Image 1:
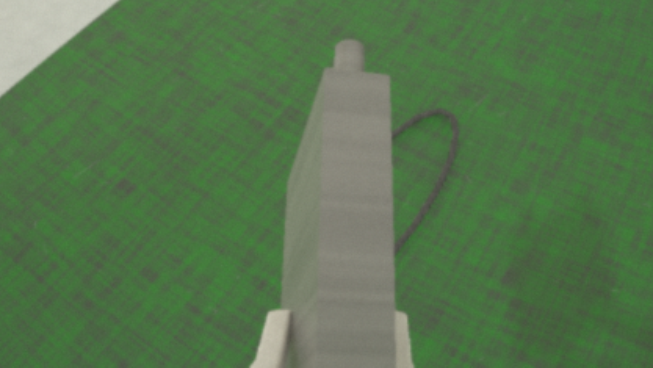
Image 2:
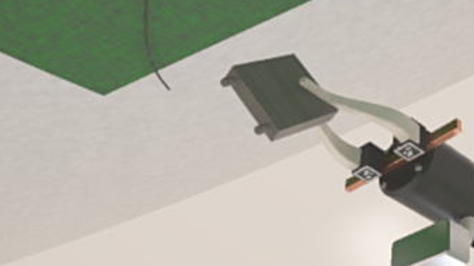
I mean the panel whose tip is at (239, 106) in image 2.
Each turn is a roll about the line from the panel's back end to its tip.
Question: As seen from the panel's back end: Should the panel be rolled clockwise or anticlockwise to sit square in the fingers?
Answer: anticlockwise
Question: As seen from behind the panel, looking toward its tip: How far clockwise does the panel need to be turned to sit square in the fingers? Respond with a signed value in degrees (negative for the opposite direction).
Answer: -13
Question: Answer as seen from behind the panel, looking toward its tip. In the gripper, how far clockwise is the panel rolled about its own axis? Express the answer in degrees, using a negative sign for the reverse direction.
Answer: 13
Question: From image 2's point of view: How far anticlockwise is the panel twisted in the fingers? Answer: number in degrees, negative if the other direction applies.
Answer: 13
